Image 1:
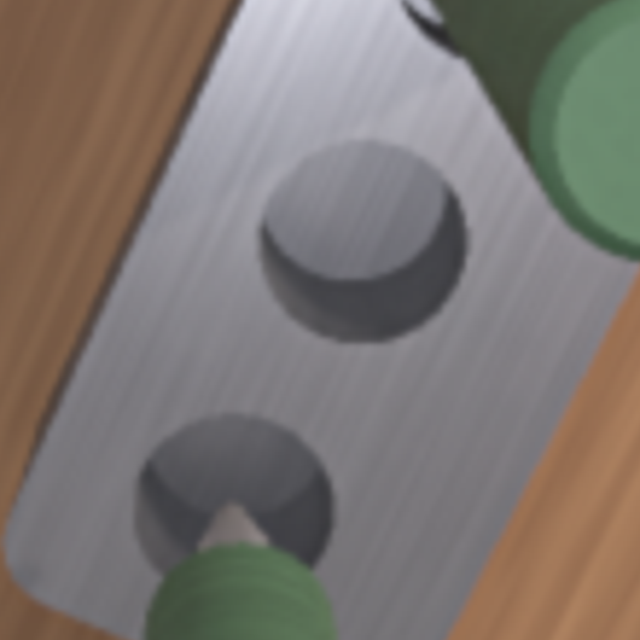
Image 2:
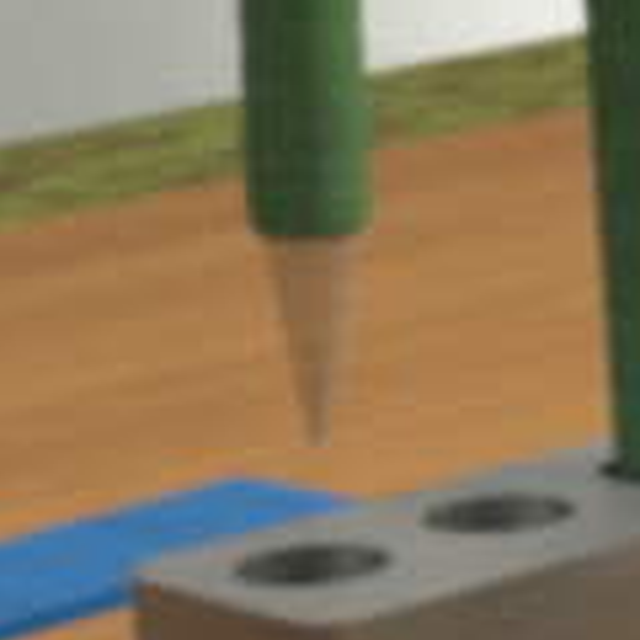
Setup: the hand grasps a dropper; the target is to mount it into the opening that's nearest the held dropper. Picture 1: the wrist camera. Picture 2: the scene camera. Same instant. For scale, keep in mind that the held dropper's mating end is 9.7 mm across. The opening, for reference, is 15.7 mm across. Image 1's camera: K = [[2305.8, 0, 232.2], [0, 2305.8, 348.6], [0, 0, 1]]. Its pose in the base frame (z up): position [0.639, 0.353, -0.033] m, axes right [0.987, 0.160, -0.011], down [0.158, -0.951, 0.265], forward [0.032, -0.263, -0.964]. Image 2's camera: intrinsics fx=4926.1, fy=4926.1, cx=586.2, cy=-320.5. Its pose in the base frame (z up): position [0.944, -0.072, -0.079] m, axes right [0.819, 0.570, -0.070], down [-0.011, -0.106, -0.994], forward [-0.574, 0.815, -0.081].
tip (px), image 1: [231, 516]
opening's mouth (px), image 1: [233, 511]
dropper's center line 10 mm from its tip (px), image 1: [234, 566]
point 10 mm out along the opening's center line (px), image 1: [232, 556]
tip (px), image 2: [319, 439]
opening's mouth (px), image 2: [310, 565]
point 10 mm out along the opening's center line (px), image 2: [303, 464]
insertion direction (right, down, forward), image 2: [0.07, 0.99, 0.08]
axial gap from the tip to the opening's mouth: 11.6 mm
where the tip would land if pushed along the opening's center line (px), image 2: [328, 555]
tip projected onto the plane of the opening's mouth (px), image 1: [232, 466]
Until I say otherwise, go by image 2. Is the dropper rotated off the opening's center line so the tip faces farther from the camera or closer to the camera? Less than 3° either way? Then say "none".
none
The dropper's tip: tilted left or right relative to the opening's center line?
left
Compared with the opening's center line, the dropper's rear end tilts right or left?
right
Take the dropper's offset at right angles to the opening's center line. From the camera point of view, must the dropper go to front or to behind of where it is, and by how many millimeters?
To front, 3.2 mm
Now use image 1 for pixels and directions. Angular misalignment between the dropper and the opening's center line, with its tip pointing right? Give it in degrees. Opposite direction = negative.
-2
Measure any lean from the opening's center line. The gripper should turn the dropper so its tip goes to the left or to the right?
So the tip goes to the right.
